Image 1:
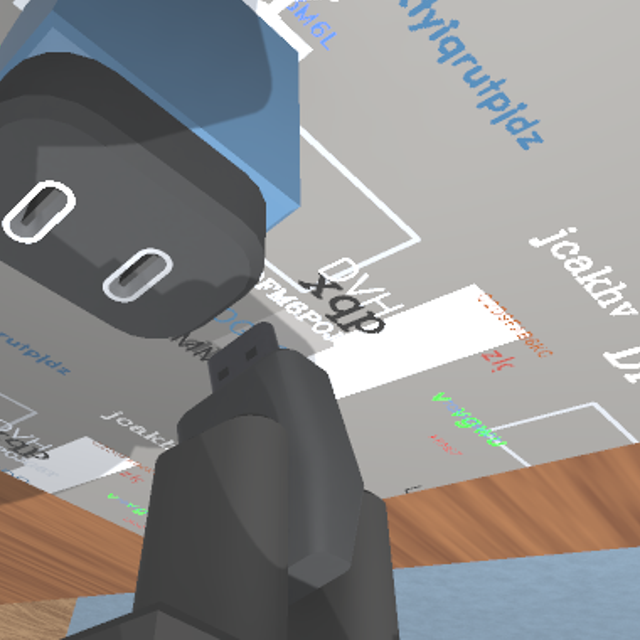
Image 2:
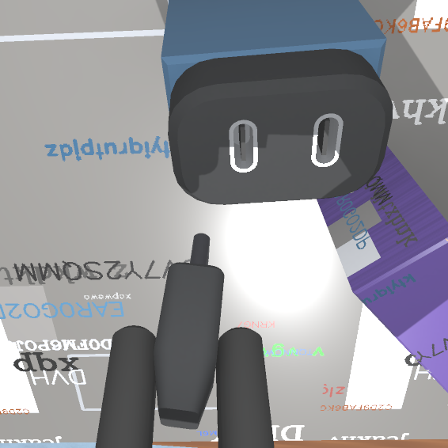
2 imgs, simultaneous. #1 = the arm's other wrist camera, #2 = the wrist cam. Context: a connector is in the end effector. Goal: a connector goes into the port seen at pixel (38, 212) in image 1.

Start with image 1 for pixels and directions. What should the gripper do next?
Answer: Tilt the connector's rear end 11 deg left and 5 deg away from the camera, pivoting on its tip. Turn it 7 deg counterclockwise, as seen from its rear end. Shift the connector 23.2 mm left and 1.1 mm towards the camera. Then push it straight in.
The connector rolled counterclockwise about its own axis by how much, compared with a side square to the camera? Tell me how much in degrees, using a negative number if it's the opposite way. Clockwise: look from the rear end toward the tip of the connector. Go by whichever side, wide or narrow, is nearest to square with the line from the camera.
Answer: +33
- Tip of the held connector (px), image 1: (240, 344)
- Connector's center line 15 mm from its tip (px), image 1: (267, 470)
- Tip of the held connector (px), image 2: (201, 247)
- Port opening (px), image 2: (326, 141)
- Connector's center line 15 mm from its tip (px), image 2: (189, 339)
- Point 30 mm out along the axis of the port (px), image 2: (381, 294)
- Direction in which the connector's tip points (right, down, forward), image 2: [0.12, -0.78, 0.62]
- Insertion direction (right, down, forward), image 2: [0.00, -0.66, 0.75]
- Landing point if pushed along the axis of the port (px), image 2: (201, 197)
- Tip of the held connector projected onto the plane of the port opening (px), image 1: (245, 265)
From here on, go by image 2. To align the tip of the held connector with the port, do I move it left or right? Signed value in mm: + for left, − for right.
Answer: -22.0
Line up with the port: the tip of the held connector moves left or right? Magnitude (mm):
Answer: Right, 22.0 mm
